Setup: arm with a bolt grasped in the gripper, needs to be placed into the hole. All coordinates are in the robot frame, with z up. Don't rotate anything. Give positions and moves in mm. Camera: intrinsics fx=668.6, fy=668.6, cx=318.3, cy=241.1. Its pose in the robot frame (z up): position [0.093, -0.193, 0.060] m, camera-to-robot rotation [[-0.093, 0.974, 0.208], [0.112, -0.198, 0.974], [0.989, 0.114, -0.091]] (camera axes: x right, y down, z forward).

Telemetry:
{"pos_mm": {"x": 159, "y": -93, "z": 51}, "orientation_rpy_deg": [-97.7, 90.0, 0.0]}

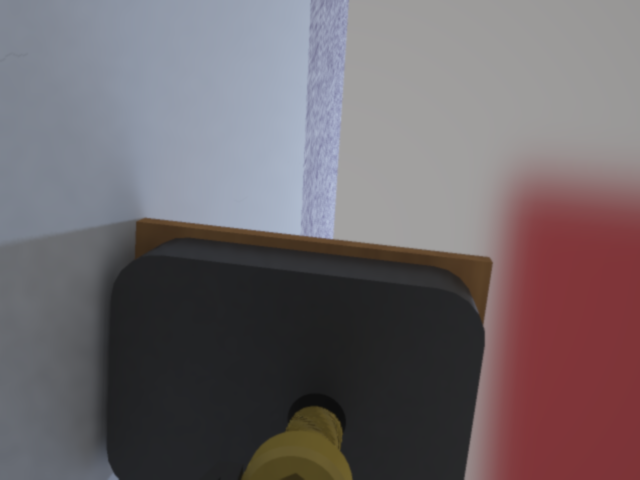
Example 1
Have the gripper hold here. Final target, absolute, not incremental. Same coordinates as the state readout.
{"x": 159, "y": -93, "z": 51}
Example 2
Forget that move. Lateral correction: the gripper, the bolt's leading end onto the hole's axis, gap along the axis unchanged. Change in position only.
{"x": 0, "y": 0, "z": 0}
